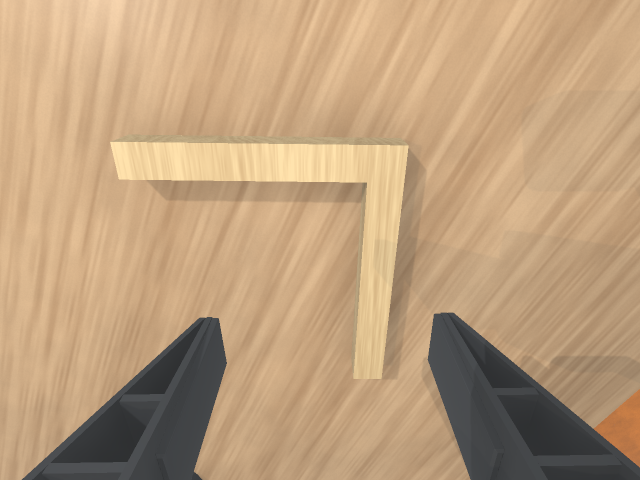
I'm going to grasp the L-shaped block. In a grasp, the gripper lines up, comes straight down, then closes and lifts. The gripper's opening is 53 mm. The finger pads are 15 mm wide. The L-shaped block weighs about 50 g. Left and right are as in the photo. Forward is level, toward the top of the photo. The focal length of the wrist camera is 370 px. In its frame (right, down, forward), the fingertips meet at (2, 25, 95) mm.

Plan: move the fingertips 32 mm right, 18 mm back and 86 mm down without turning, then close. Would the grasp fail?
Yes
